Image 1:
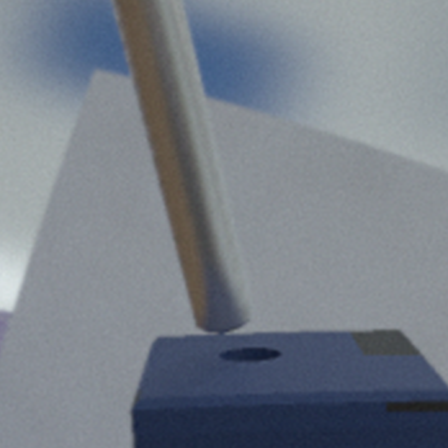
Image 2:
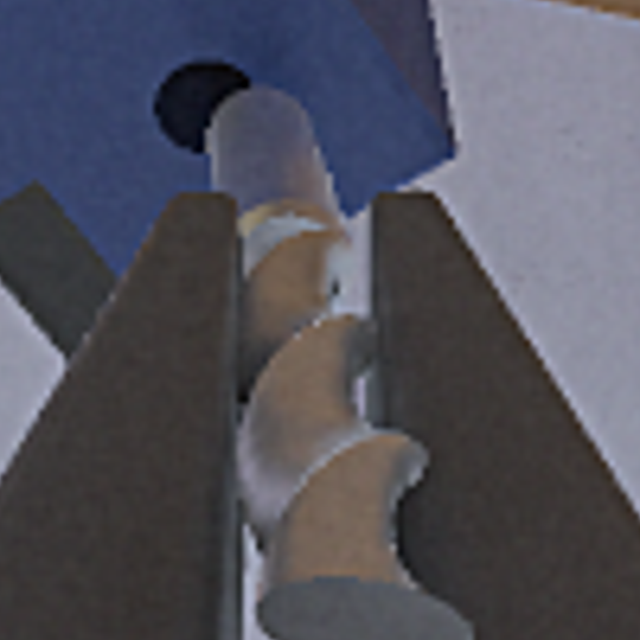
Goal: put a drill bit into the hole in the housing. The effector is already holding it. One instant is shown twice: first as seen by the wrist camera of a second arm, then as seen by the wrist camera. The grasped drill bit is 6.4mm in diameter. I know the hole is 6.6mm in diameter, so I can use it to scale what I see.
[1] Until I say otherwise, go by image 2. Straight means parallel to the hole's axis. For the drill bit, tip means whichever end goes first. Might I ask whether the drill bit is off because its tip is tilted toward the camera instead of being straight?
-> No
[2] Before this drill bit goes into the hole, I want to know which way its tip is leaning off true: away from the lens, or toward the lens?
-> Away from the lens
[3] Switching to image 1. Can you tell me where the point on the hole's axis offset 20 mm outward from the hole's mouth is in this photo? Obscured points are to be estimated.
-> [246, 164]
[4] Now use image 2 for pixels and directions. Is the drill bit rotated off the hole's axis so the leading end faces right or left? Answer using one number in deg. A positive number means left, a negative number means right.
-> 1
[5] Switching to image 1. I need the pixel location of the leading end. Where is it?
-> [225, 322]
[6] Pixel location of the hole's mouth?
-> [250, 354]
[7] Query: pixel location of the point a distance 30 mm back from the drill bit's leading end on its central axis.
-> [158, 50]
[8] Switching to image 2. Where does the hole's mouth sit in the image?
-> [206, 107]
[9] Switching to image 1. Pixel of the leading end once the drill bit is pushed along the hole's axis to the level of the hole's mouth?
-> [226, 350]
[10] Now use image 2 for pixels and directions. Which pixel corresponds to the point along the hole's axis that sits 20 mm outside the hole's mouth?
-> [204, 267]
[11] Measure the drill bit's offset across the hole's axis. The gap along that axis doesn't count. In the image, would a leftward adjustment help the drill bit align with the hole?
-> Yes
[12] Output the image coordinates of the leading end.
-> [260, 136]
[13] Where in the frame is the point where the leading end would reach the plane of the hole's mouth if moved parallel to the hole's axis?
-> [259, 114]
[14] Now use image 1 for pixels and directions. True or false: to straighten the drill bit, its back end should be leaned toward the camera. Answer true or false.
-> false
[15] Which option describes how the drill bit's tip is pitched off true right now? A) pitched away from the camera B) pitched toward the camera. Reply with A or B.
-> A
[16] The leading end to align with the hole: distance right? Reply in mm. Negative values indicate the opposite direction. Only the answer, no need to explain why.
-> 3
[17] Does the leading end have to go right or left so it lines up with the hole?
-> right
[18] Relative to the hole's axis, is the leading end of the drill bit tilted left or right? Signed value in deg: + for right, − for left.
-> 11
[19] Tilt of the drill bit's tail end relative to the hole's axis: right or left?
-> left
